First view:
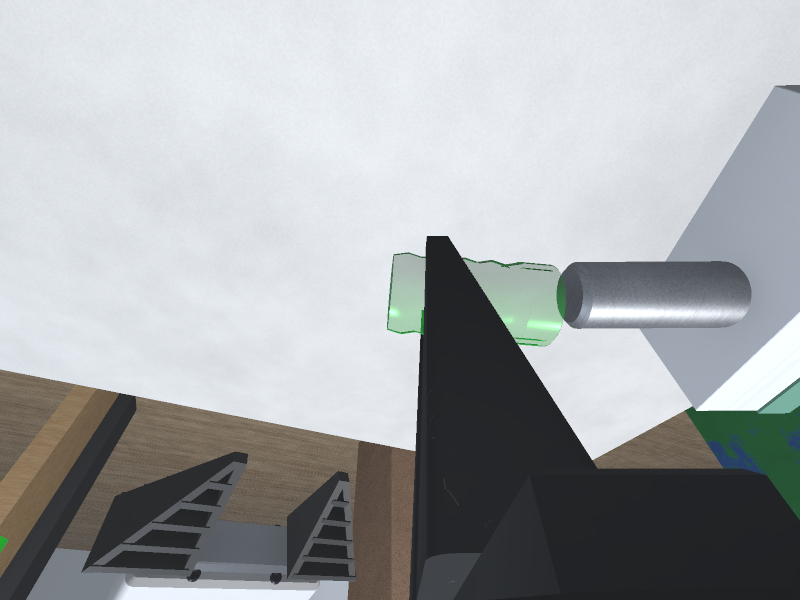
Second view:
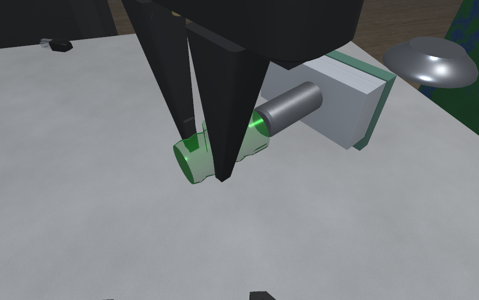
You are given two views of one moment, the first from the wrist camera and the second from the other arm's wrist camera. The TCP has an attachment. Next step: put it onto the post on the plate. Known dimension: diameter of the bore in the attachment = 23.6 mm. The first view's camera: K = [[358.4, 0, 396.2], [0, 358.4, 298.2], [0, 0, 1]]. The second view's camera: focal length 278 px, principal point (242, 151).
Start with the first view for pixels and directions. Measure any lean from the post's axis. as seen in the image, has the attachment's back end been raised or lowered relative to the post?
it's been raised.
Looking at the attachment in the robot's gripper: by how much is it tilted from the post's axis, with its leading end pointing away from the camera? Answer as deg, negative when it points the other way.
2.3
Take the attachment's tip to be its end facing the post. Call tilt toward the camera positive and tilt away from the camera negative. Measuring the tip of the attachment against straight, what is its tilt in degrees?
-2.3°
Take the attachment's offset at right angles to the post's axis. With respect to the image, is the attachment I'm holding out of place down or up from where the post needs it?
down
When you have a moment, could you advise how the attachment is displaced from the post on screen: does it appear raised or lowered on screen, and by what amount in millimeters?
Lowered, 3.3 mm
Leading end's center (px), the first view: (545, 305)
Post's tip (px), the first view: (568, 295)
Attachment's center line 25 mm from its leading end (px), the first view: (470, 299)
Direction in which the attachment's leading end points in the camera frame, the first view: [1.00, 0.09, 0.05]
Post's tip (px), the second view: (261, 123)
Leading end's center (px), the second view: (256, 128)
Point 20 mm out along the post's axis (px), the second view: (237, 136)
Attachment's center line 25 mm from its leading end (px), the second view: (223, 145)
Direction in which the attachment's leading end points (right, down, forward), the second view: [0.82, -0.43, 0.38]
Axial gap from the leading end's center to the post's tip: 7.3 mm
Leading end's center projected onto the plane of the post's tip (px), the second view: (264, 124)
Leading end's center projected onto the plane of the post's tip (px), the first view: (567, 305)
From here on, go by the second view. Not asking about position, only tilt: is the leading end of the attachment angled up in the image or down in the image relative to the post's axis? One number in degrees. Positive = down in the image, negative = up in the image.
2.8
